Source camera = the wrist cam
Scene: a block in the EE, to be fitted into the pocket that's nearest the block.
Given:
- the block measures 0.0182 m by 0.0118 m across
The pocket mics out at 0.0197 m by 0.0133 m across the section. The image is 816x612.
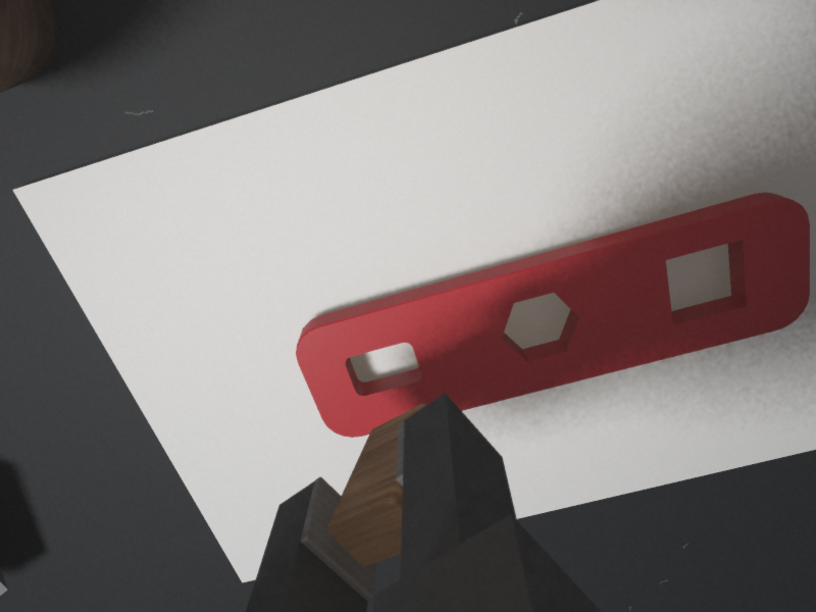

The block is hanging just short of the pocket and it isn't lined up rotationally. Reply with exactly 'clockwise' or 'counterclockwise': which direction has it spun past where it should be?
counterclockwise
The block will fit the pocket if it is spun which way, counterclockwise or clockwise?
clockwise
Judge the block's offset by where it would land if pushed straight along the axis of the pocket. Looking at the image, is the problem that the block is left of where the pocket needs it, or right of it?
It's right of it.
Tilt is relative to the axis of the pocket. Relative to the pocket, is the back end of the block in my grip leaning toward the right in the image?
No
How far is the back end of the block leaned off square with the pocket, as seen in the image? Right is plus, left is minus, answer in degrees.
-14.8°
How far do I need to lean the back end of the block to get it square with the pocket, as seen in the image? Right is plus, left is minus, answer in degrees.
14.8°
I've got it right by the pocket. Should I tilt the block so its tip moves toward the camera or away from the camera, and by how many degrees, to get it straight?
Tip away from the camera, 4.6°
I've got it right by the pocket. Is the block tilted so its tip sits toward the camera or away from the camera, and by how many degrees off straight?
Tip toward the camera, 4.6°
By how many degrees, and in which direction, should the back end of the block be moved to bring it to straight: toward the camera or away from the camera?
4.6°, toward the camera
